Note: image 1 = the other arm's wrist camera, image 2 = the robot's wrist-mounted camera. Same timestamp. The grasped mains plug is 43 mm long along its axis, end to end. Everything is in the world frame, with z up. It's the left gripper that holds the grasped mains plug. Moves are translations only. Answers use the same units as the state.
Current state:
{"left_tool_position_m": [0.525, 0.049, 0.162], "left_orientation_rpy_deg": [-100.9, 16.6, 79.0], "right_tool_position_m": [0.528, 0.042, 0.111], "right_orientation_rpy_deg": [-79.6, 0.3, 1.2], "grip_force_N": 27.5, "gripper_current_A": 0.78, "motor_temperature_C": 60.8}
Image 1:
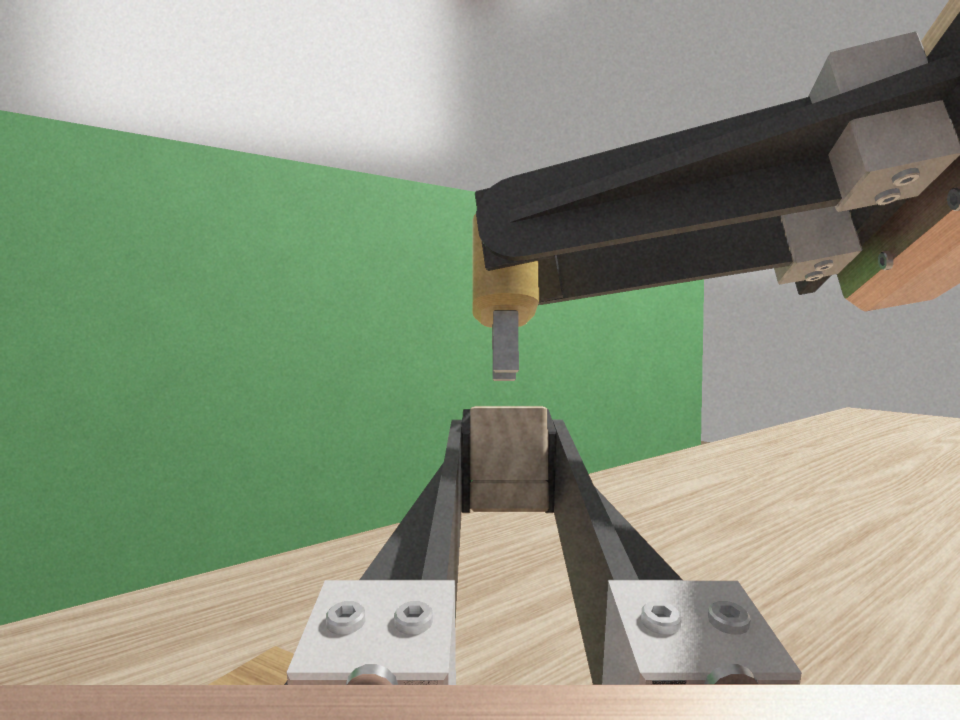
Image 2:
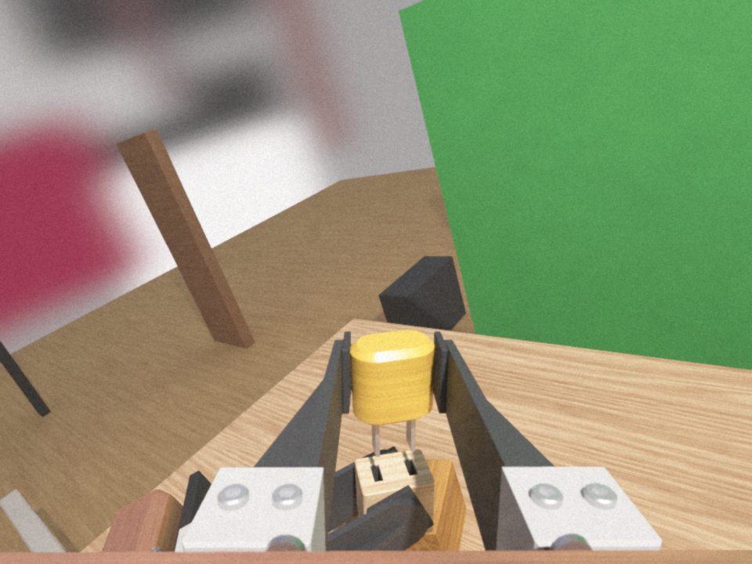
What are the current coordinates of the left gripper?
[0.525, 0.049, 0.162]
